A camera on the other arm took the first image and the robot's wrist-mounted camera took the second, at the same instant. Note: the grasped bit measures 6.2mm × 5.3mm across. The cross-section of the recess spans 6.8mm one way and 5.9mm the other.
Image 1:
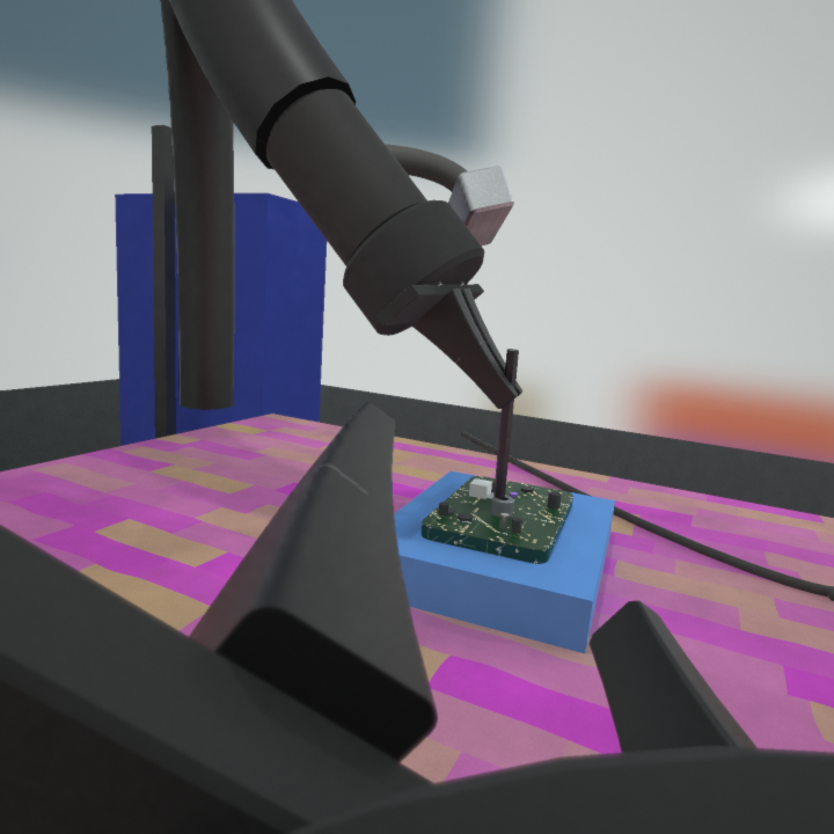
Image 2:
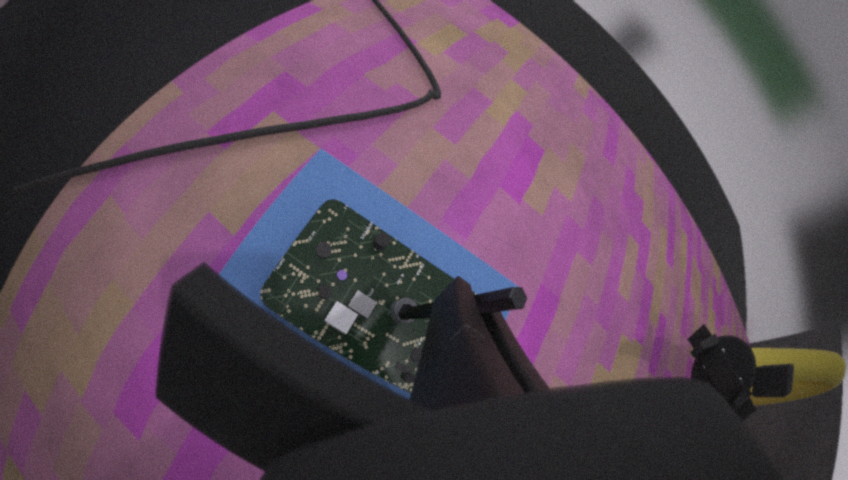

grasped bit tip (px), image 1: x=499, y=496
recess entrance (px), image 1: x=503, y=498
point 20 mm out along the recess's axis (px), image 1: x=507, y=461
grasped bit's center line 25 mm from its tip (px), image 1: x=503, y=451
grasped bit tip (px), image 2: x=403, y=313
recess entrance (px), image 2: x=406, y=310
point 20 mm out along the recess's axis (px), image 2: x=422, y=306
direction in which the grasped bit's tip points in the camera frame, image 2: [-0.41, 0.26, 0.88]
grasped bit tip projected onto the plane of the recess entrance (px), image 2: x=403, y=314
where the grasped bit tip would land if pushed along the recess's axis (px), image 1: x=499, y=497
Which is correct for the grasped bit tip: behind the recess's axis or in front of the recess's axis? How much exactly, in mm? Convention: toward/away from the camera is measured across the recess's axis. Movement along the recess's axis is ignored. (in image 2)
2 mm in front
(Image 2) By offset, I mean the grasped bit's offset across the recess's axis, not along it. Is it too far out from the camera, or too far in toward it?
Too far in toward the camera, 2 mm.
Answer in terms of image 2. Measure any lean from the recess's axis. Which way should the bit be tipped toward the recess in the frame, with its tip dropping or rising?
dropping
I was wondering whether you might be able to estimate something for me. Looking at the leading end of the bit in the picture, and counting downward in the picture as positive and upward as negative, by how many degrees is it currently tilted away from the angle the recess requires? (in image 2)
-2°
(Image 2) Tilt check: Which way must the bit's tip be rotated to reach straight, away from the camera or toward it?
The tip must be rotated 2° away from the camera.
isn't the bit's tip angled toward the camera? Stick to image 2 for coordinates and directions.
yes
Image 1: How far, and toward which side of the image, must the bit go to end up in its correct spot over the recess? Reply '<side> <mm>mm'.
right 2mm
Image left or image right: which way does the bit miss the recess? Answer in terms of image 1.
Image left
